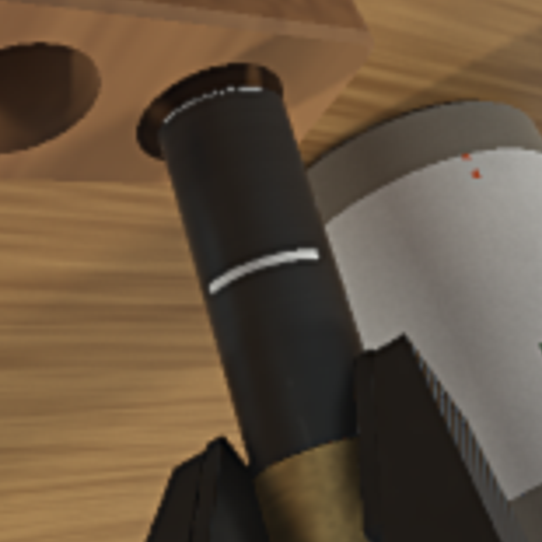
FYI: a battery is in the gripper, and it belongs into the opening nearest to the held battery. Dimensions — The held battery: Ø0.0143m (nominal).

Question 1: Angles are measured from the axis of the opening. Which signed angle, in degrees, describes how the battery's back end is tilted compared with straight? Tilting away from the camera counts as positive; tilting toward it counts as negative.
+6°

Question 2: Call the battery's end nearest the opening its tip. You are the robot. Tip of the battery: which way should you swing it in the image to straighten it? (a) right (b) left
b

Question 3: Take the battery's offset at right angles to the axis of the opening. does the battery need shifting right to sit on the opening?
no

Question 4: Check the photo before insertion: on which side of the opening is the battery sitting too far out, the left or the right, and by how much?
The right, 0.8 mm

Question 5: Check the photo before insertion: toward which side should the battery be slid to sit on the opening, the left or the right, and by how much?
The left, 0.8 mm
